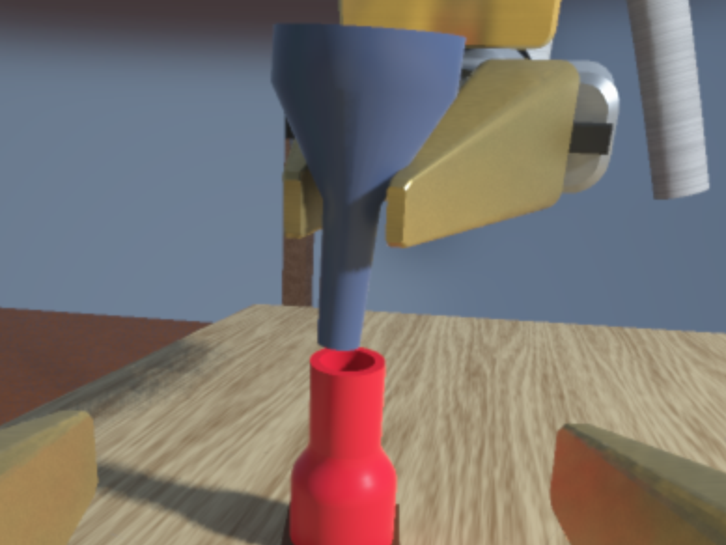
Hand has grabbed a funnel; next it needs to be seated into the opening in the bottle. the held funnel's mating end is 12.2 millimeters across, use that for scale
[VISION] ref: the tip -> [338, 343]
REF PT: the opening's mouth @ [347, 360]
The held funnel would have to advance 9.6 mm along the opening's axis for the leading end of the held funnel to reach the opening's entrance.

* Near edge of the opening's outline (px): [347, 371]
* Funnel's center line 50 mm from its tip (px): [361, 105]
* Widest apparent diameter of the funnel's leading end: 43 px
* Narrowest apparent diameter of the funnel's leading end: 14 px
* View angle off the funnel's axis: 71°
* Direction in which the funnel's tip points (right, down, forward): [-0.07, 0.91, 0.41]
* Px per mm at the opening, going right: 4.1
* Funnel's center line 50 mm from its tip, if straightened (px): [345, 106]
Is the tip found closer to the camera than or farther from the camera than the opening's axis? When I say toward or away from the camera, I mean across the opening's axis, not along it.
Closer
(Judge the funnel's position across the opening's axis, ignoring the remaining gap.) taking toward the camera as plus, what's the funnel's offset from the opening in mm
+12.5 mm
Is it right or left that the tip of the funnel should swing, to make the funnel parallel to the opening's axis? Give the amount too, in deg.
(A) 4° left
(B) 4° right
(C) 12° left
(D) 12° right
B
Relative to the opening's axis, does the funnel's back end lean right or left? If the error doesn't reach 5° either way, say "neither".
neither
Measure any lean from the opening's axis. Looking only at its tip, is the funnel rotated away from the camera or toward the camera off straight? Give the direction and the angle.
Toward the camera, 3°
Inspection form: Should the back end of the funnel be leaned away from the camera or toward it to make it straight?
The back end should be leaned 3° toward the camera.
